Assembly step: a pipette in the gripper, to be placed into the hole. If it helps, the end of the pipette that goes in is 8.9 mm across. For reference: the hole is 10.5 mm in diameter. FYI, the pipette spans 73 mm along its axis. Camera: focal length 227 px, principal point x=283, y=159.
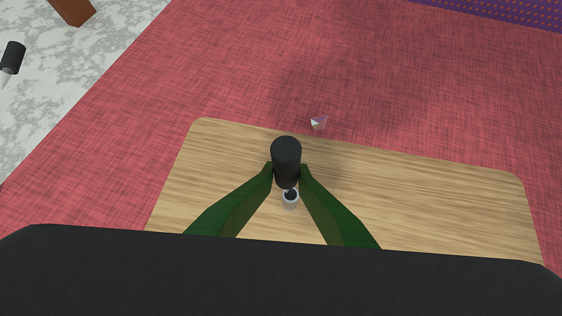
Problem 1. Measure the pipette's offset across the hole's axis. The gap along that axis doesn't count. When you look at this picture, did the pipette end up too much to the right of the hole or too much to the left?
left

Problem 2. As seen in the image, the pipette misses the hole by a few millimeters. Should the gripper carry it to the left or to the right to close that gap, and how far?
To the right, 3.2 mm

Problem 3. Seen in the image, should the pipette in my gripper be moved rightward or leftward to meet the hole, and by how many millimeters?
Rightward, 3.2 mm

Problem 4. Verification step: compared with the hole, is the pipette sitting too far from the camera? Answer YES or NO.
NO

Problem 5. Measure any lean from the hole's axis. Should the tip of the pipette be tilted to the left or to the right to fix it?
The tip should be tilted to the left.

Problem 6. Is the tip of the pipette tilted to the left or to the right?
The tip is tilted to the right.
